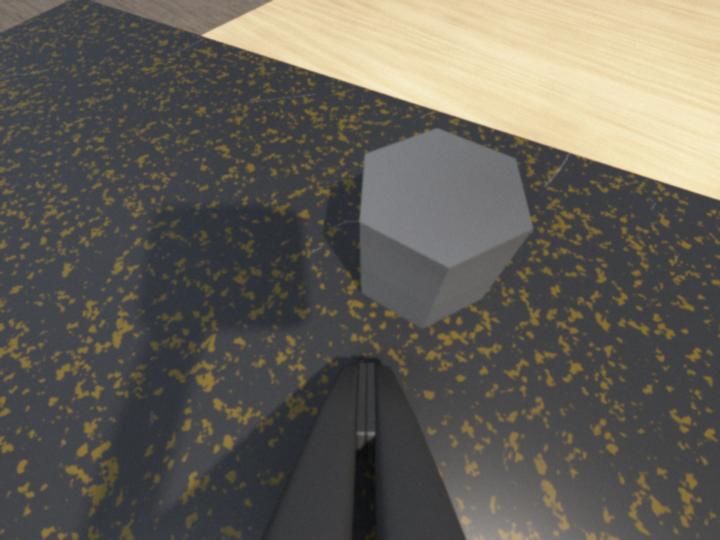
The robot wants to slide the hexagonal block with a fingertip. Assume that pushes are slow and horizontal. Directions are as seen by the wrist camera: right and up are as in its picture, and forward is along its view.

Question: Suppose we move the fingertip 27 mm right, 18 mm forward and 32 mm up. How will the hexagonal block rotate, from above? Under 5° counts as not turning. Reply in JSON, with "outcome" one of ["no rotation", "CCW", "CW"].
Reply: {"outcome": "CCW"}
